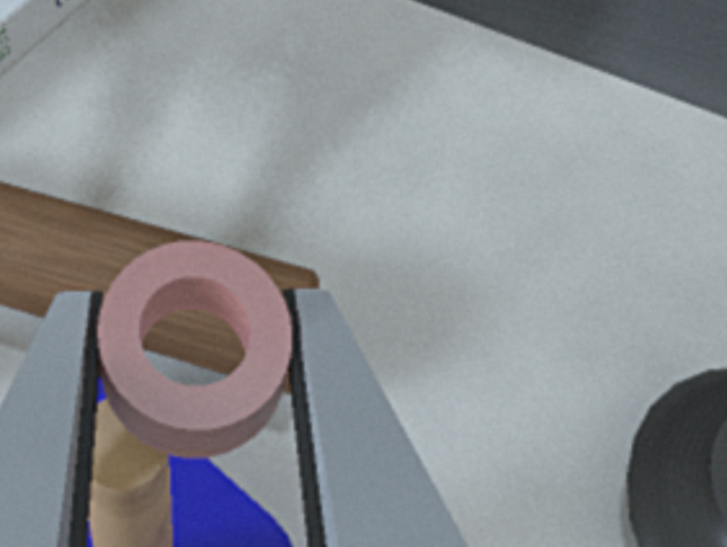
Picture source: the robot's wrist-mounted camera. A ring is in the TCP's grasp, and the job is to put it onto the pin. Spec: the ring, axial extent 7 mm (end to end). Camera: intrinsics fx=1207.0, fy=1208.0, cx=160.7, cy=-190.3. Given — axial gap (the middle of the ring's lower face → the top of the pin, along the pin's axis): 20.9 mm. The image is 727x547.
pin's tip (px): (123,441)
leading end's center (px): (192,361)
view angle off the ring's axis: 25°
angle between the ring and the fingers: 71°
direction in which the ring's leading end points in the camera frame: [-0.02, 0.76, 0.64]
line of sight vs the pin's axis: 22°
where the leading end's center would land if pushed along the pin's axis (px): (193,441)
